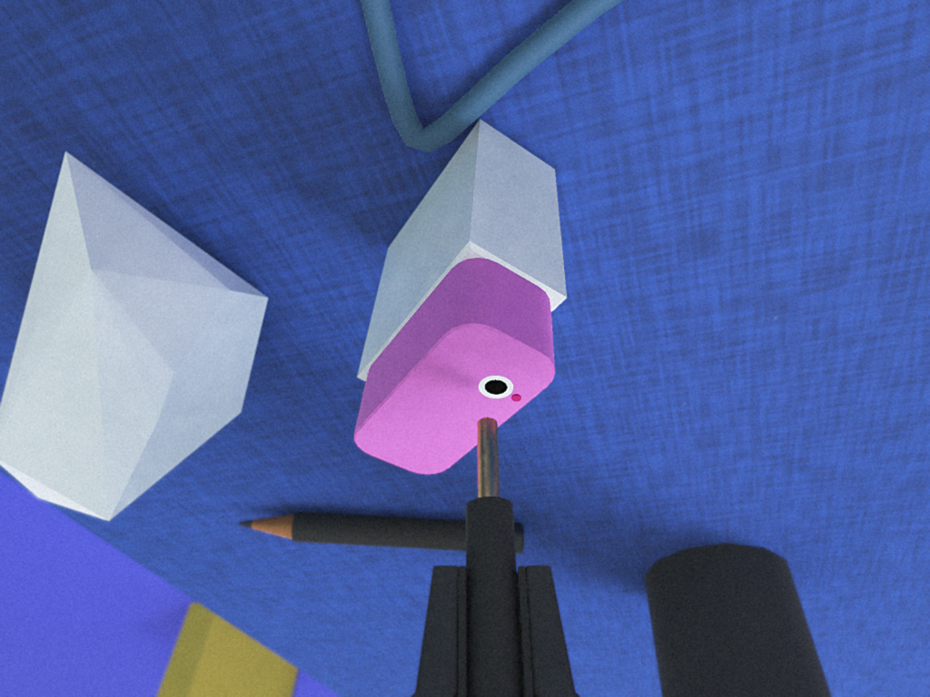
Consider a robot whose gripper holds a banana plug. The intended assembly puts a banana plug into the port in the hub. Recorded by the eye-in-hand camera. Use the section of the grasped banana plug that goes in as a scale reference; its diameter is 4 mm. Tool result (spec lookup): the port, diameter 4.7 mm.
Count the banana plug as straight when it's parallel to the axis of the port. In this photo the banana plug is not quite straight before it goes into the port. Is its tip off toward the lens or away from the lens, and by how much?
Toward the lens, 5°
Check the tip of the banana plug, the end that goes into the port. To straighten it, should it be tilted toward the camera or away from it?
Away from it
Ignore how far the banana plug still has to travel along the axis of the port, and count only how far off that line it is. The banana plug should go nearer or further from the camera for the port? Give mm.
Nearer, 1 mm.
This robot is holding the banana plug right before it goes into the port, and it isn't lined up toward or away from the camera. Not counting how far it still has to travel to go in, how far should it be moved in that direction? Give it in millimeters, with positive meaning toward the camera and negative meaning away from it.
+1 mm
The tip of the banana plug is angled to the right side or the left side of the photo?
It is angled to the left side.
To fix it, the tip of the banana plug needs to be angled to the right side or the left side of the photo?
It needs to be angled to the right side.
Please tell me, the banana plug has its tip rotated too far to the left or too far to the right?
Too far to the left.
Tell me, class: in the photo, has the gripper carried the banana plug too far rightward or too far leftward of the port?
It has carried it too far leftward.
